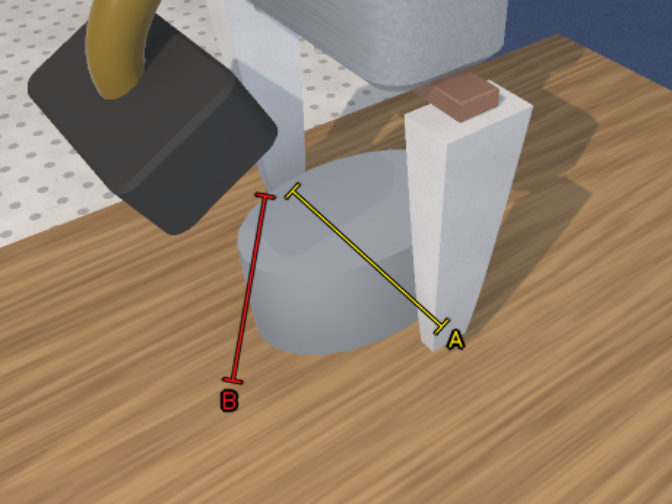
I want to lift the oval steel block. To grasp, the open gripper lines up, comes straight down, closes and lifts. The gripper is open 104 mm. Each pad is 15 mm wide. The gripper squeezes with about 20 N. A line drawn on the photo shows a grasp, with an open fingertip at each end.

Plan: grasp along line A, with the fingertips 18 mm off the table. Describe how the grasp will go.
It's held firmly, and lifts cleanly.
